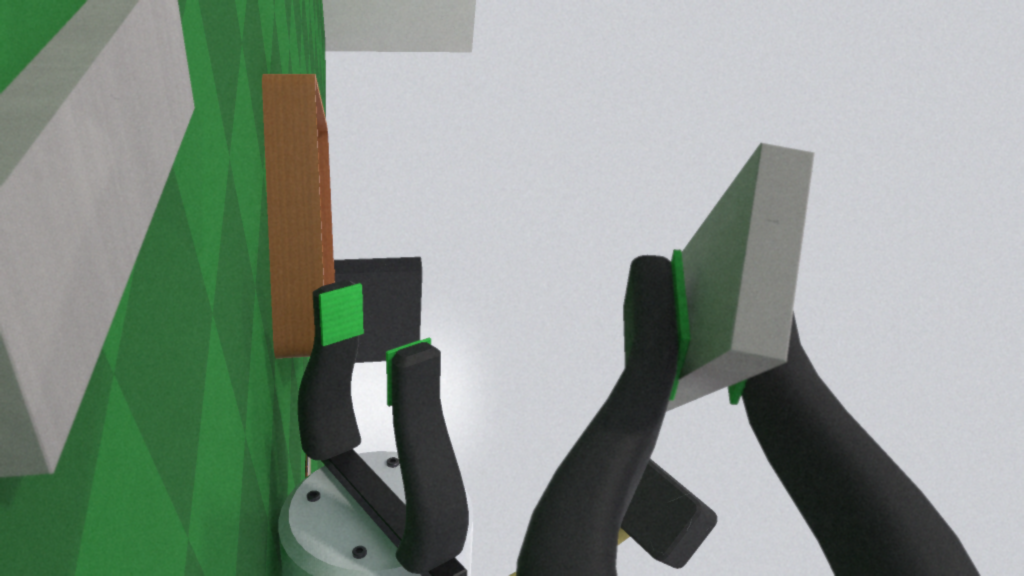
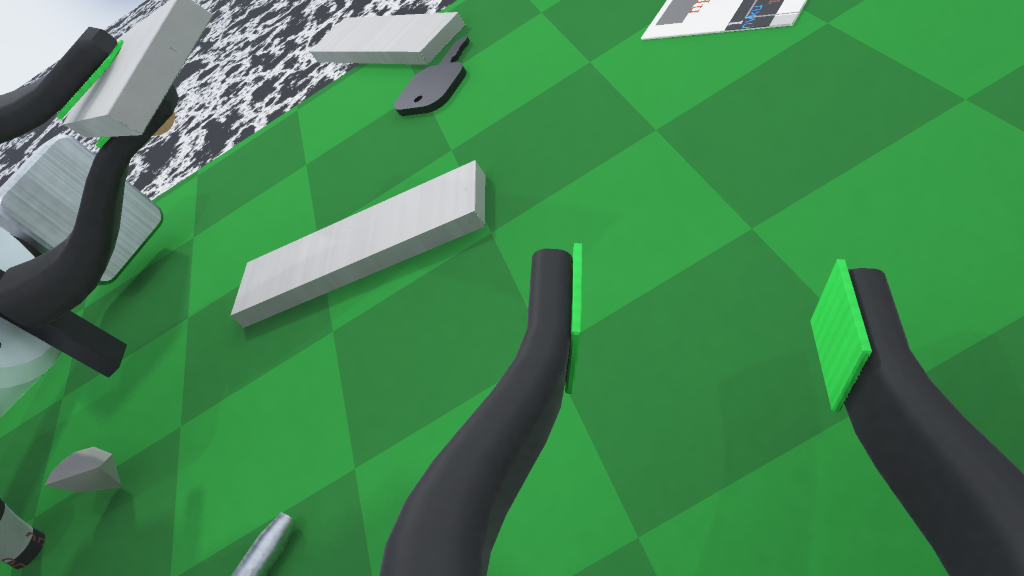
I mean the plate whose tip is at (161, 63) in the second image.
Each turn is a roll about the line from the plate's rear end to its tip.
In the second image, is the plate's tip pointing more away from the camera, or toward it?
Toward

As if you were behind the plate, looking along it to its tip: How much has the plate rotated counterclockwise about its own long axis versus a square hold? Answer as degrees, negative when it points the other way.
-8
